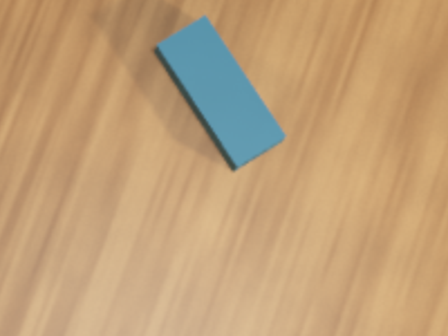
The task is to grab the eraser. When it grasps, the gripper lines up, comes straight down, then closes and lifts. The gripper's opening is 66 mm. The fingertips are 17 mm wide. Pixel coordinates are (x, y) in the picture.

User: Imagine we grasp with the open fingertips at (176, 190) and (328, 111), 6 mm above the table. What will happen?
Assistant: It's held firmly, and lifts cleanly.
